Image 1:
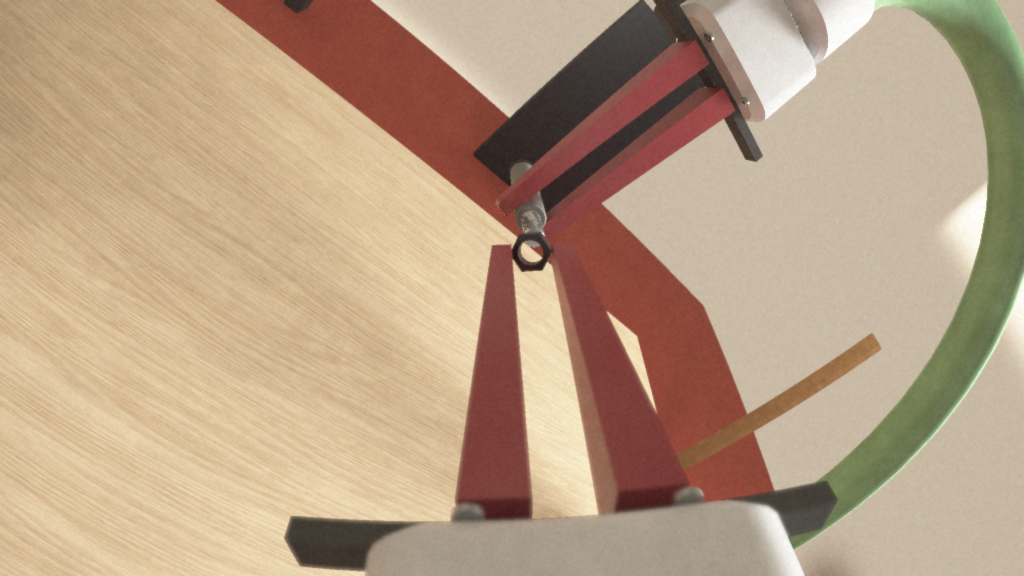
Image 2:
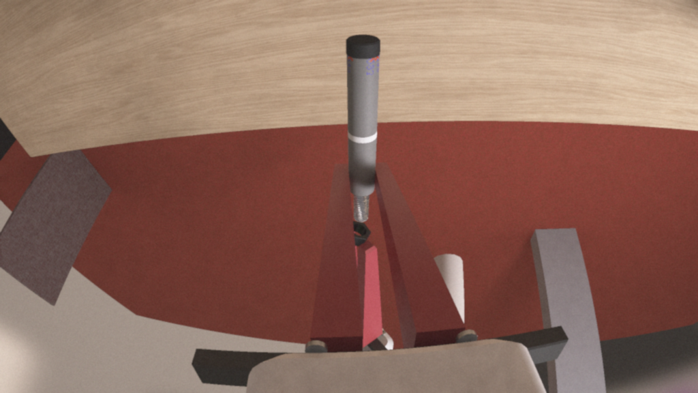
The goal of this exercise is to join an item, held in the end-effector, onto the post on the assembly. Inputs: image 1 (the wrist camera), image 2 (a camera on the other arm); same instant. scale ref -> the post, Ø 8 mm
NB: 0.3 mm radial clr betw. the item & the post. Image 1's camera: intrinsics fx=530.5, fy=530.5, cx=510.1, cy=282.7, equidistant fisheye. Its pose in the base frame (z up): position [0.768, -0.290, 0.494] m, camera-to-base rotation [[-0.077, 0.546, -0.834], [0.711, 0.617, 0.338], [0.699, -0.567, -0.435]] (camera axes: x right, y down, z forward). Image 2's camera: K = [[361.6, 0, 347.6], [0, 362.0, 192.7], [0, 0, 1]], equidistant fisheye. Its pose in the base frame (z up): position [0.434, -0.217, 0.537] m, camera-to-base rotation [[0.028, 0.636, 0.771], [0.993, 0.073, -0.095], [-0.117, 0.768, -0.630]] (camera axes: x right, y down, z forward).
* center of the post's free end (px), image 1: [534, 238]
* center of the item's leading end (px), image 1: [532, 250]
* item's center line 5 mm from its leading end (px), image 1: [531, 252]
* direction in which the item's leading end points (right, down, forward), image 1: [0.16, -0.21, 0.96]
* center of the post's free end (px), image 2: [361, 217]
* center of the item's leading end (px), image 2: [359, 229]
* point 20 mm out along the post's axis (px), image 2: [360, 241]
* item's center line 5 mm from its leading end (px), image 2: [356, 235]
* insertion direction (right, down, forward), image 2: [-0.01, -0.74, -0.67]
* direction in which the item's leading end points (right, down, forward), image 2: [0.31, -0.71, -0.63]
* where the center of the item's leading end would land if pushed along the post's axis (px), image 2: [359, 215]
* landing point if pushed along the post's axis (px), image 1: [530, 238]

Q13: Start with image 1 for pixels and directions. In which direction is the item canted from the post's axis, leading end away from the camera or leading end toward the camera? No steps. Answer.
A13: away

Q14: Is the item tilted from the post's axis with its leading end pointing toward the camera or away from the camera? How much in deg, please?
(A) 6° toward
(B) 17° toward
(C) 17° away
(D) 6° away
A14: C

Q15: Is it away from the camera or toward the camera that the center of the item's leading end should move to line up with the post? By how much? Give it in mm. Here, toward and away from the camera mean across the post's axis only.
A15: 0 mm

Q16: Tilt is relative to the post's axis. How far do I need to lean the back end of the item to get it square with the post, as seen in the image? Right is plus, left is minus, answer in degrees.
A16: 8°

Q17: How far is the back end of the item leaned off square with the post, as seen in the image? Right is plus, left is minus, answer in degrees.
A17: -8°

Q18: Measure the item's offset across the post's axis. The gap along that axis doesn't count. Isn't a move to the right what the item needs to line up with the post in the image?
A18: Yes

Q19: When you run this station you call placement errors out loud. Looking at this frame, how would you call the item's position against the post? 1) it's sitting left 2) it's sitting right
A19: 1
